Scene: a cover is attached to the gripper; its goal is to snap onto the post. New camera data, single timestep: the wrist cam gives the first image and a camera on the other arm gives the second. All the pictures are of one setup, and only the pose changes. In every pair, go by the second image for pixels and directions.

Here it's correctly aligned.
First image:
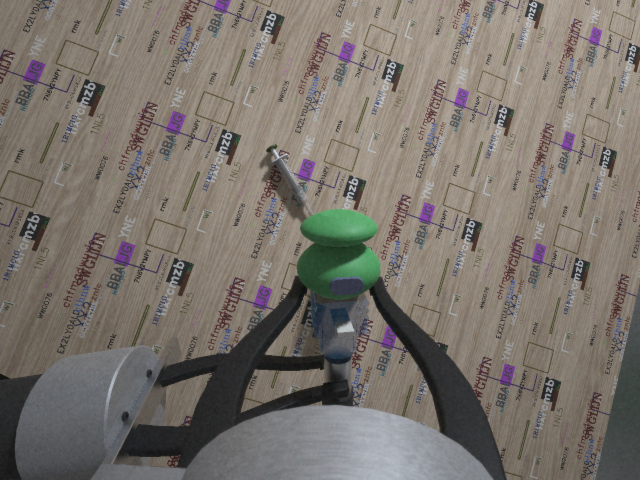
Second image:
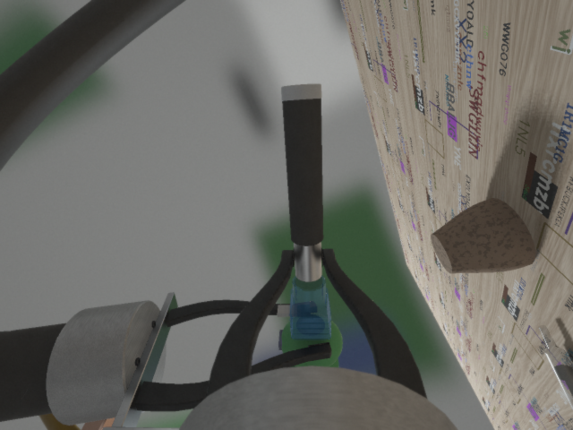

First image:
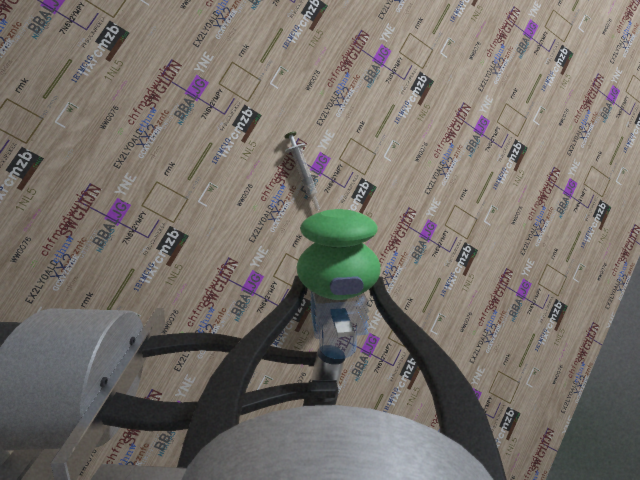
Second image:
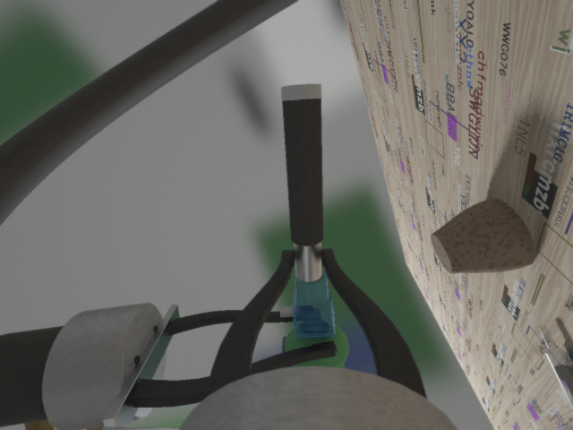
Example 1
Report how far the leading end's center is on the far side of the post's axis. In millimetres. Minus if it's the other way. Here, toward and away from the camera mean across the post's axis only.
4
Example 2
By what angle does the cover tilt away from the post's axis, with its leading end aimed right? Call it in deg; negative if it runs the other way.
-2
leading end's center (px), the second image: (310, 276)

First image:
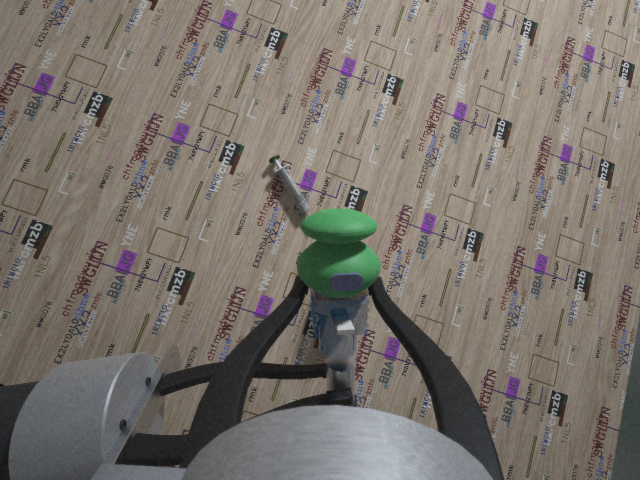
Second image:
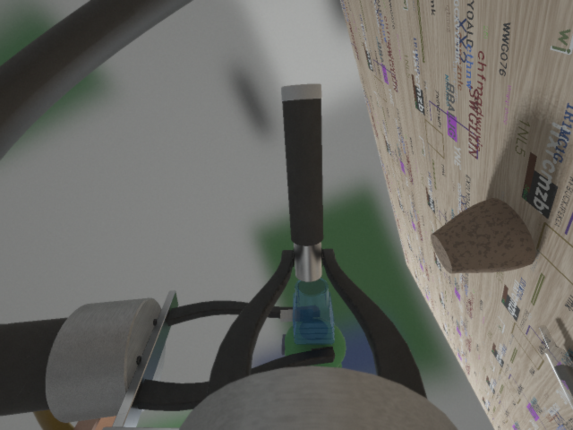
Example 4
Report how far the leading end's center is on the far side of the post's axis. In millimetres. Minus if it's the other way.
-2
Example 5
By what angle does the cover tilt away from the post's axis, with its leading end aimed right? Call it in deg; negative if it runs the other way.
0
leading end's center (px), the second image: (311, 285)

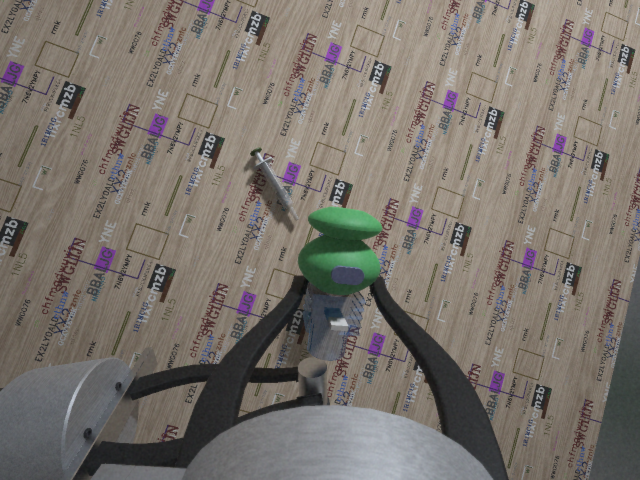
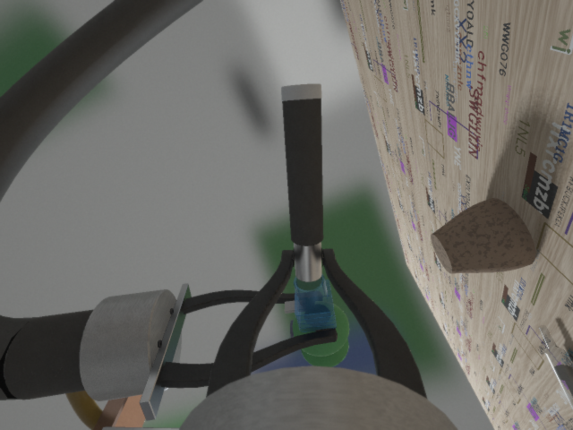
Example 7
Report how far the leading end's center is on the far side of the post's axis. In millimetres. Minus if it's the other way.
9
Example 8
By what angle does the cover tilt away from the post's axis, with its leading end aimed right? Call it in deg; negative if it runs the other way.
-8
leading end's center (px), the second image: (309, 280)
